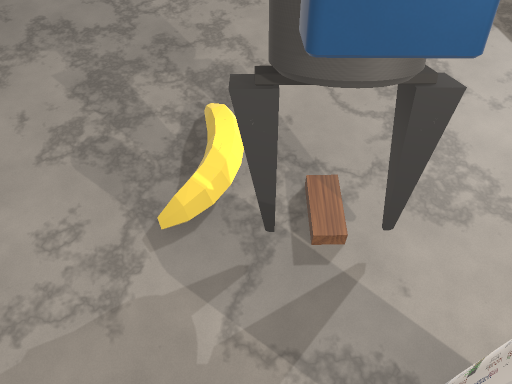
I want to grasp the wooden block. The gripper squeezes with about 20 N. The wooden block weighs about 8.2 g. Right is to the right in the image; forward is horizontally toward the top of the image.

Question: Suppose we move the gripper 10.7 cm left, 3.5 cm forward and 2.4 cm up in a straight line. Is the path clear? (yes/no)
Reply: yes
